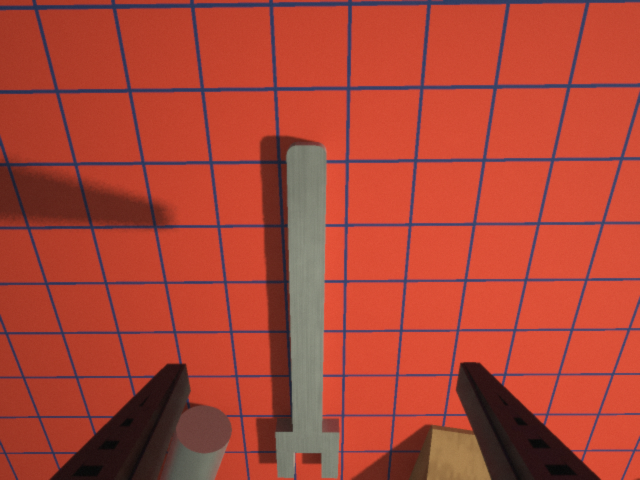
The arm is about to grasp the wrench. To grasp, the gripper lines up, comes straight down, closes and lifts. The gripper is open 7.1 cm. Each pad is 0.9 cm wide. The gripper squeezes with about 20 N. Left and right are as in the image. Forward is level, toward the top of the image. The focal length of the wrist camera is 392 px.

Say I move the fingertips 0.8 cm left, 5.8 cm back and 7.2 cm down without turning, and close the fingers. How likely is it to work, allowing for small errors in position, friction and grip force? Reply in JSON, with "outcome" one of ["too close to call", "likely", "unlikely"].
{"outcome": "too close to call"}
